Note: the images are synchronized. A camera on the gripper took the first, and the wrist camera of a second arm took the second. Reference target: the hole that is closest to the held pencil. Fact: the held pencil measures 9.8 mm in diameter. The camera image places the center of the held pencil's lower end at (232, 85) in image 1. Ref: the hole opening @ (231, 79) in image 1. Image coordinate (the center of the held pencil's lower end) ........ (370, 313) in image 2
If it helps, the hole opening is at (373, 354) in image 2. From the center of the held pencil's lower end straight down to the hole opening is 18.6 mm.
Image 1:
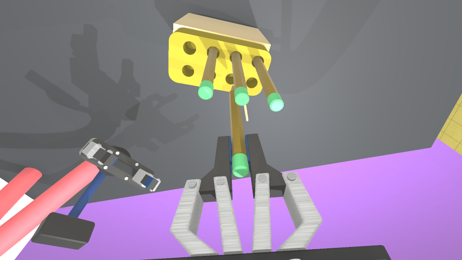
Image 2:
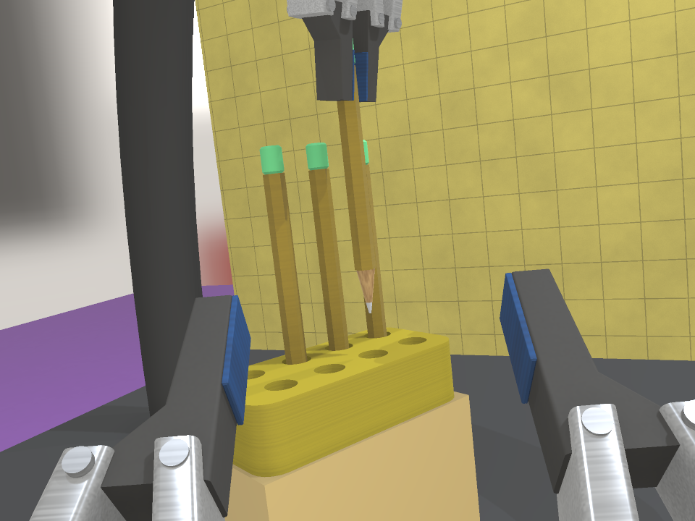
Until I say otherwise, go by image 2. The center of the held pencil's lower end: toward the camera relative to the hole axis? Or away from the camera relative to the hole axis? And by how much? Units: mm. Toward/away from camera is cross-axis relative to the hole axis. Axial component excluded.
away, 1.2 mm
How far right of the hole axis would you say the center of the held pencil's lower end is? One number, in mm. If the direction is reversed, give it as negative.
+0.7
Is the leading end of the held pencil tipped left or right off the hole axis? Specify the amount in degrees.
left, 0.2°
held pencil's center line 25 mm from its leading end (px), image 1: (233, 95)
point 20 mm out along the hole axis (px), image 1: (231, 86)
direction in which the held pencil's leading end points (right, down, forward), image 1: [-0.03, -0.60, 0.80]
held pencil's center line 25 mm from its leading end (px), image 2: (364, 258)
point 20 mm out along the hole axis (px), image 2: (368, 310)
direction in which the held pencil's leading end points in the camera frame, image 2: [0.11, 0.99, 0.12]
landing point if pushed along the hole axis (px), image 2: (374, 353)
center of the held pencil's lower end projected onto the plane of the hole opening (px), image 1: (232, 78)
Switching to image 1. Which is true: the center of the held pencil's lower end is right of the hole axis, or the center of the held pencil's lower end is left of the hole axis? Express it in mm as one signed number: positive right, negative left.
+1.4
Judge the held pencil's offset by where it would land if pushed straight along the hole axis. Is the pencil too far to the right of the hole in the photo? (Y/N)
Y
